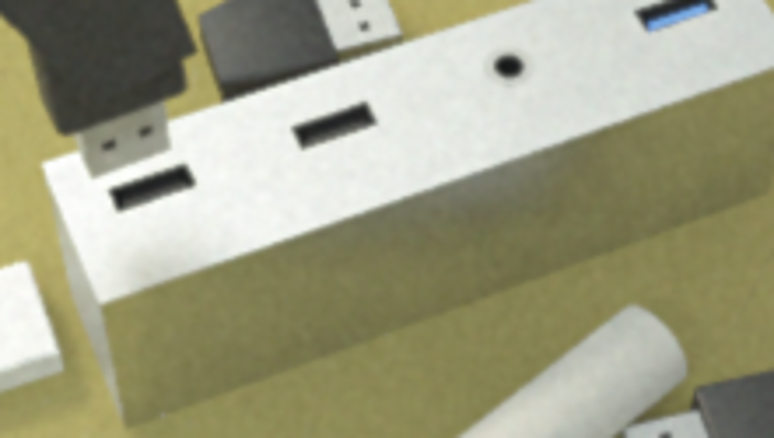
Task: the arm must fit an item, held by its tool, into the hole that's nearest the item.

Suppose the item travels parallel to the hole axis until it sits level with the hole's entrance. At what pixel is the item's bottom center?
(136, 209)
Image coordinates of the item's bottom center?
(127, 155)
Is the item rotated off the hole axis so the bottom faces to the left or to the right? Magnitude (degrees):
1° right
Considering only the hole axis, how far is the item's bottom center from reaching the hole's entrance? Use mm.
13.2 mm
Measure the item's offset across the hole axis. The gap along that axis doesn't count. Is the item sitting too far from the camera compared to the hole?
No
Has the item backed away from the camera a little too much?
No
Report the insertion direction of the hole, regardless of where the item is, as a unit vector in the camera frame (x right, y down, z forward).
[-0.01, 0.59, 0.81]
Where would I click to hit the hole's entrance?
(152, 187)
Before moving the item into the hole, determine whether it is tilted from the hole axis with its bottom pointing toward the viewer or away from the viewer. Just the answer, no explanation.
toward
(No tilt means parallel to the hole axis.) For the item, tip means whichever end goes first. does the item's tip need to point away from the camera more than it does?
yes
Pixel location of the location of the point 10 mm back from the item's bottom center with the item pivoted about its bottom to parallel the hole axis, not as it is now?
(119, 111)
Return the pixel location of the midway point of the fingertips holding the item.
(120, 23)
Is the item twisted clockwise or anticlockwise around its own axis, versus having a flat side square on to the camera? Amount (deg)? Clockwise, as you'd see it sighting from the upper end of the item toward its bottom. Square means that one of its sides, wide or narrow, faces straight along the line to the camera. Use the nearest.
12° anticlockwise
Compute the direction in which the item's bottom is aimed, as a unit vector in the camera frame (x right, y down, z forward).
[0.04, 0.66, 0.75]
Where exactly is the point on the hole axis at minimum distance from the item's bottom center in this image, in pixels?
(143, 132)
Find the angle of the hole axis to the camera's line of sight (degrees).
36
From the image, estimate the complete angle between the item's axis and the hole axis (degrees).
6
